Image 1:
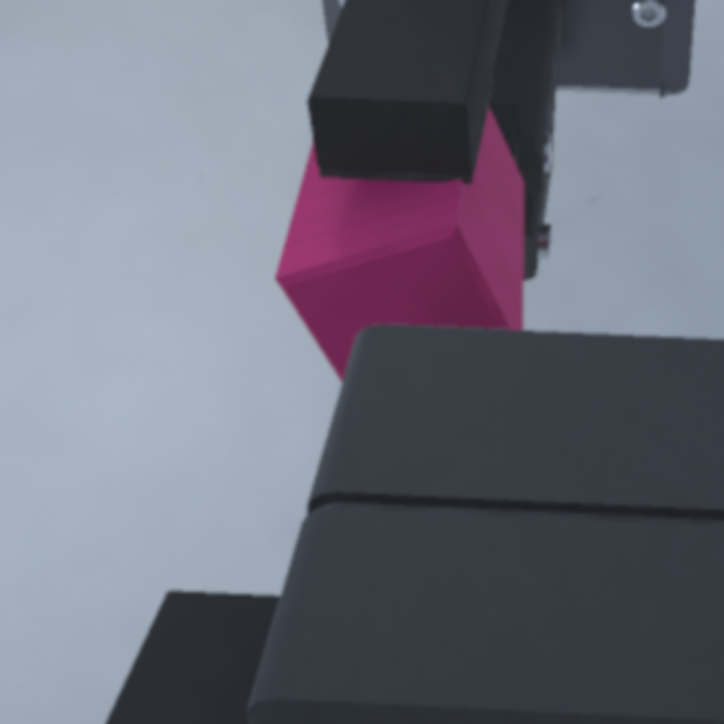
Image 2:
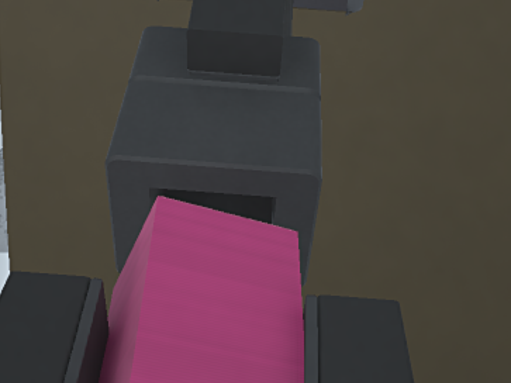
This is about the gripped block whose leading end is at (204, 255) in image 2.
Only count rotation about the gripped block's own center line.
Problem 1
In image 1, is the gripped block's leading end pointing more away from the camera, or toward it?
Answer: Toward
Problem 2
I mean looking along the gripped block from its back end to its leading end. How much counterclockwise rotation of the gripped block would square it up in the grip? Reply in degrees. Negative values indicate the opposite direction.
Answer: +19
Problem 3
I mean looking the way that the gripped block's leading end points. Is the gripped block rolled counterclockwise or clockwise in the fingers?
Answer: Clockwise
